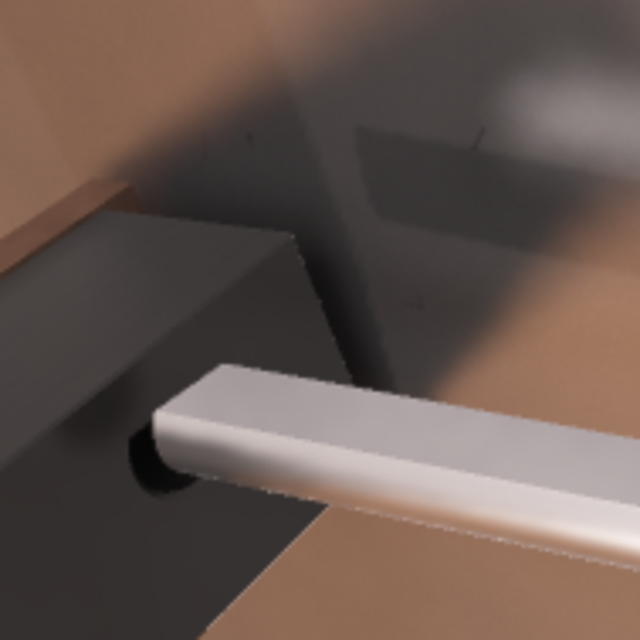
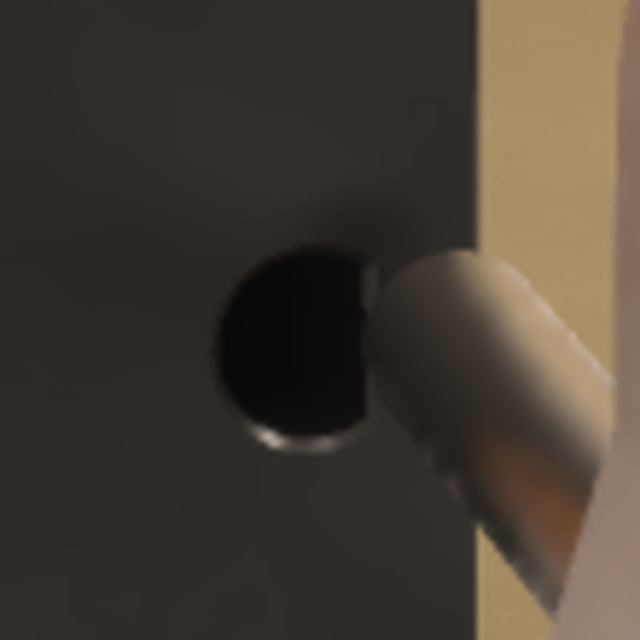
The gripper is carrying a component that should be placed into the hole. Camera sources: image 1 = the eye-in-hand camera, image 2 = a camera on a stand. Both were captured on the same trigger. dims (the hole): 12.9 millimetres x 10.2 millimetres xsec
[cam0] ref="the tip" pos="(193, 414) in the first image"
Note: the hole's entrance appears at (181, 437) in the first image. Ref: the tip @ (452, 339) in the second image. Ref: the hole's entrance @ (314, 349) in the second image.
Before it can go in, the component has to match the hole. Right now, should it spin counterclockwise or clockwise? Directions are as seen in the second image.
counterclockwise
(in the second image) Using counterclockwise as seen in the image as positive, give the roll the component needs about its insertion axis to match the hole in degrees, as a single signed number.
8.3
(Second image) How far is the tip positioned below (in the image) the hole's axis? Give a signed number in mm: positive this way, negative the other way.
-1.8
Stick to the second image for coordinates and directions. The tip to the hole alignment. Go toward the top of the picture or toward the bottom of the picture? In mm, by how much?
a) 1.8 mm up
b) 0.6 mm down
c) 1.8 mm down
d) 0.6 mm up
c
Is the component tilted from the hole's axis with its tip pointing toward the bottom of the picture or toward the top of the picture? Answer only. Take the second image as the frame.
up
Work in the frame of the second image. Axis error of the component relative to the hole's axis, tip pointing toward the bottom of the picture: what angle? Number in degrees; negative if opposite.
-3.8
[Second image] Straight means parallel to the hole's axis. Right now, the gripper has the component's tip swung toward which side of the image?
Right
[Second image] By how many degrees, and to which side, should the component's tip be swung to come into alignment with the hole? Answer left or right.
4.8 degrees, left
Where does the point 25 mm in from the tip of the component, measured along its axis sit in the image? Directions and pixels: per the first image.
(385, 452)
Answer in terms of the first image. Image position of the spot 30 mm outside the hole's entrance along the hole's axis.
(382, 479)
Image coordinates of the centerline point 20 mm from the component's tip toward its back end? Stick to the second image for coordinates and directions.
(540, 444)
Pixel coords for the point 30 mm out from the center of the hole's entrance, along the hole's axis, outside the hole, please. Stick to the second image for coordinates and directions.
(474, 474)
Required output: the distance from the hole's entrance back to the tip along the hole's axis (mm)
8.0
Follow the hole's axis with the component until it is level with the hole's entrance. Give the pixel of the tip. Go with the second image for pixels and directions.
(410, 308)
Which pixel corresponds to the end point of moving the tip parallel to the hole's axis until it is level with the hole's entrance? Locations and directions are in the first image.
(142, 403)
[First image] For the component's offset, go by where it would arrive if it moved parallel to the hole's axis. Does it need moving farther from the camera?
Yes.
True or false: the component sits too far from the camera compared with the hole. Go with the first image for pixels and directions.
False
